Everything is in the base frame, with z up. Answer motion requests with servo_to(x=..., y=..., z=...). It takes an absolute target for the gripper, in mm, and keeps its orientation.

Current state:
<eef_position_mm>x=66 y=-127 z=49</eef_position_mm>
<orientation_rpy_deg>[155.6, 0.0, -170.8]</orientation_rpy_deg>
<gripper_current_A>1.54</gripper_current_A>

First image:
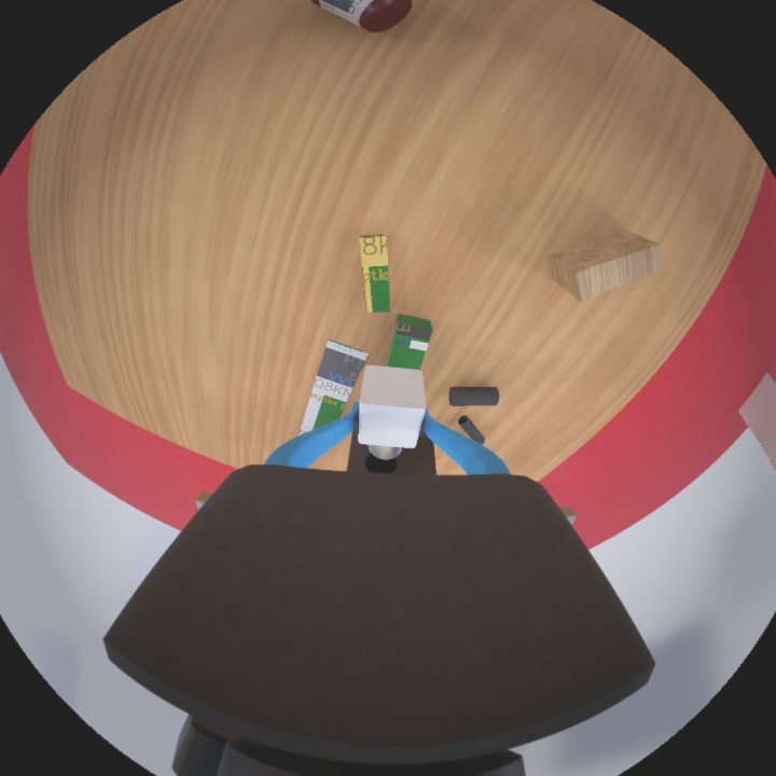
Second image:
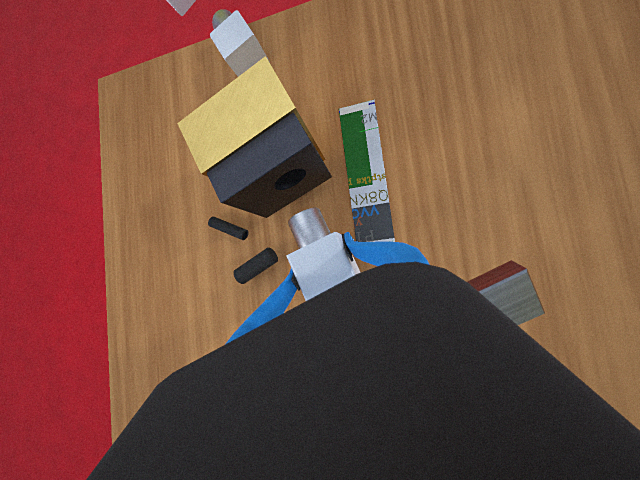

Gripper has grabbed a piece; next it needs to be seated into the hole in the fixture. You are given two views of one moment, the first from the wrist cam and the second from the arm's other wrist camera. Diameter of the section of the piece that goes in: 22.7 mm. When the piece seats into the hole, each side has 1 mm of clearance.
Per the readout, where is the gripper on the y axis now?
-127 mm
